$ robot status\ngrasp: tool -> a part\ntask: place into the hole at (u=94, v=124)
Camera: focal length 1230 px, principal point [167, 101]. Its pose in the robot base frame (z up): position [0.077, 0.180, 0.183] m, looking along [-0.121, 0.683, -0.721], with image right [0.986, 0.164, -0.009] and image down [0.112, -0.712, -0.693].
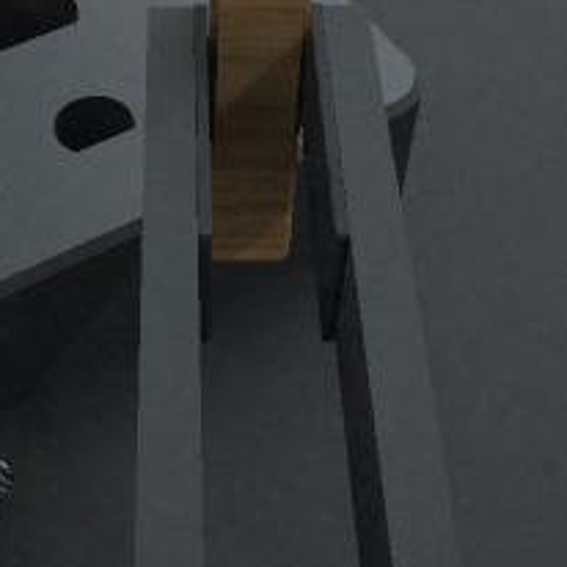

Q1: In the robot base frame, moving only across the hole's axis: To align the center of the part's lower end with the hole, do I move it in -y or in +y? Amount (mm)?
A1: +y, 27.1 mm
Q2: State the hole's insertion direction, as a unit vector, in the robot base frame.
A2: [0.00, 0.00, -1.00]
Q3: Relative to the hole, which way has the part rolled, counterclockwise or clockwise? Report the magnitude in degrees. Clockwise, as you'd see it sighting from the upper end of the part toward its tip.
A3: clockwise, 30 degrees
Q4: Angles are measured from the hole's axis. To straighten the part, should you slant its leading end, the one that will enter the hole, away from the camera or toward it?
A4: away
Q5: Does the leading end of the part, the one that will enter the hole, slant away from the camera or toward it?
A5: toward
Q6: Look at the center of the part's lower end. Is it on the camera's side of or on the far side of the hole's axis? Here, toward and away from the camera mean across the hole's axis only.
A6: camera's side
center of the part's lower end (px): [245, 241]
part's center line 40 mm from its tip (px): [259, 10]
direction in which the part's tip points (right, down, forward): [0.00, 0.79, 0.62]
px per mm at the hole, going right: 6.0
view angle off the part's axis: 45 degrees
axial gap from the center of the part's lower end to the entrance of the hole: 8.9 mm
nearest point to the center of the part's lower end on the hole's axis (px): [91, 87]
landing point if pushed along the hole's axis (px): [243, 278]
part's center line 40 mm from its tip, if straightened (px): [257, 38]
